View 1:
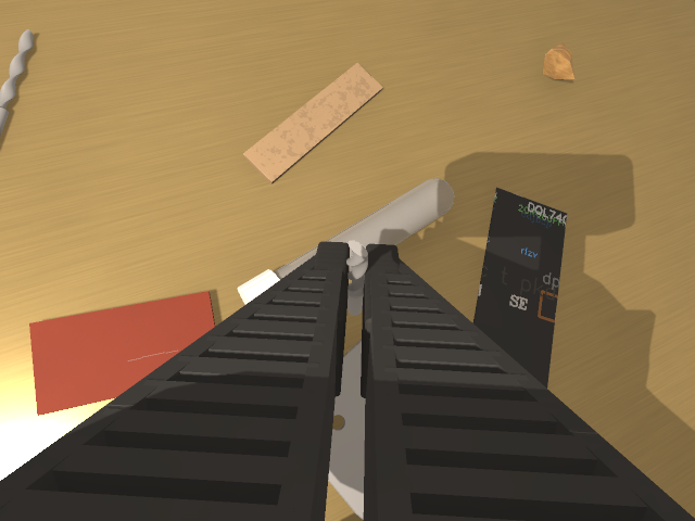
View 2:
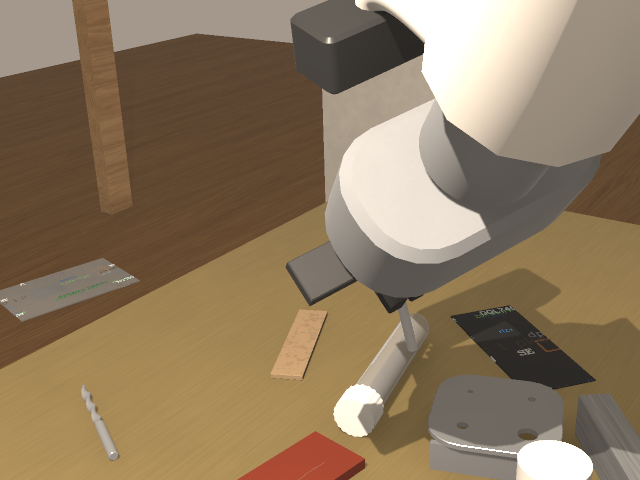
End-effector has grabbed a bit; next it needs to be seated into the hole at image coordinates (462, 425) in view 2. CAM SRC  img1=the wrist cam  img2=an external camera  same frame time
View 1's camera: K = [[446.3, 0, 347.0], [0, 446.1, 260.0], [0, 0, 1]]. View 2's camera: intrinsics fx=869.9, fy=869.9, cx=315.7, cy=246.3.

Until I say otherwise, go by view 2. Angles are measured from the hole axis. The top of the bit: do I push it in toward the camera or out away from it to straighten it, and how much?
Out away from the camera, 8 degrees

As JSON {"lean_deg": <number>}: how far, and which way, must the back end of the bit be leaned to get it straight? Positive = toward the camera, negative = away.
{"lean_deg": -8}

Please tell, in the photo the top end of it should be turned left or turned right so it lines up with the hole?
right

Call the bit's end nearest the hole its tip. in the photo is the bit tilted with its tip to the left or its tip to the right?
right

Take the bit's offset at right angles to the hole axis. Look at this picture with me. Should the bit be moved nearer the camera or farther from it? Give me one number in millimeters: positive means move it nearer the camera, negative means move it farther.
+31 mm

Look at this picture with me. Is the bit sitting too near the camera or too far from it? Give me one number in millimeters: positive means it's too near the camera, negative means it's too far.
-31 mm

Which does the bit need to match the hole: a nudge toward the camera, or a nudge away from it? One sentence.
It needs a nudge toward the camera.

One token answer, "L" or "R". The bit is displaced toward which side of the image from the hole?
L

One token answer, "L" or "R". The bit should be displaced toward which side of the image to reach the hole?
R
